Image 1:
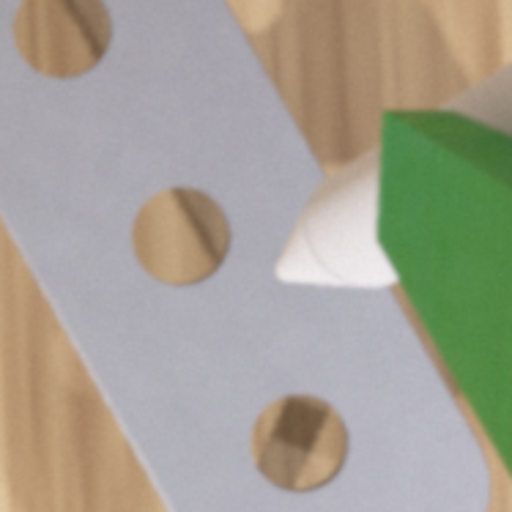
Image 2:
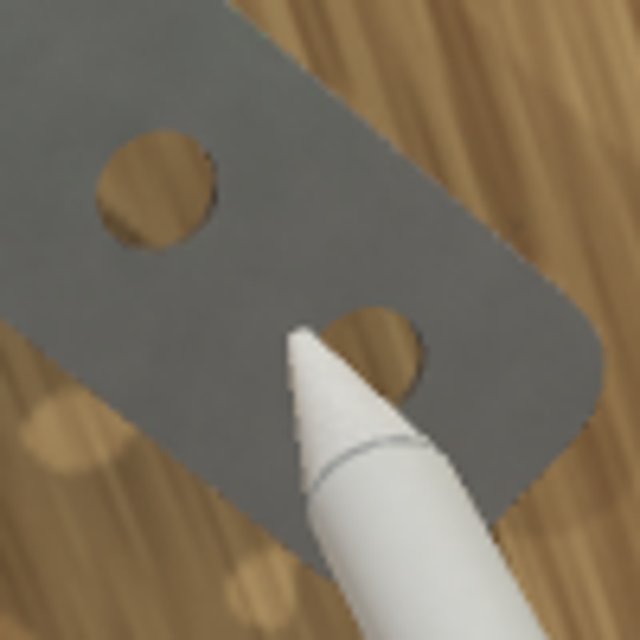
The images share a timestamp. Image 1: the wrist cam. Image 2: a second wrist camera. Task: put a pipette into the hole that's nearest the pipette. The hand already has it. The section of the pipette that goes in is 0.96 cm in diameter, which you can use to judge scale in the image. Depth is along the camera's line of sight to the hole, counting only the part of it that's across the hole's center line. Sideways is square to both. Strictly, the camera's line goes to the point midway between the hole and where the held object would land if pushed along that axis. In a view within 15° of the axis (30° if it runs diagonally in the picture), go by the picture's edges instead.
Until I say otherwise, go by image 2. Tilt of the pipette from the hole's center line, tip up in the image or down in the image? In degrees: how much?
21 deg up
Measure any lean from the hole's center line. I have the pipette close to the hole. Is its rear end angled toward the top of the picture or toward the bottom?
Bottom
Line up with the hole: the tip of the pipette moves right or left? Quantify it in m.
0.0002 m right
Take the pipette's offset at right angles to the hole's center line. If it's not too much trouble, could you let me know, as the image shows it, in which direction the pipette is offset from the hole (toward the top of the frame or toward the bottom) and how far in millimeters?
Toward the bottom of the frame, 2.2 mm
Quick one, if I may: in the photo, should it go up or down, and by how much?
Up, 2.2 mm
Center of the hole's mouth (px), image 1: (181, 236)
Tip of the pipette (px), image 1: (286, 269)
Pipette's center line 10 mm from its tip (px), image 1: (328, 246)
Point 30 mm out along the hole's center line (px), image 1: (256, 280)
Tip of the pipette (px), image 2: (300, 340)
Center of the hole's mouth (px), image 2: (158, 192)
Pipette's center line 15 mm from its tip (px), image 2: (369, 474)
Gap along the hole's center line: 0.0362 m
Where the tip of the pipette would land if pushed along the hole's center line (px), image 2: (153, 217)
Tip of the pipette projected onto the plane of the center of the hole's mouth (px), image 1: (190, 218)
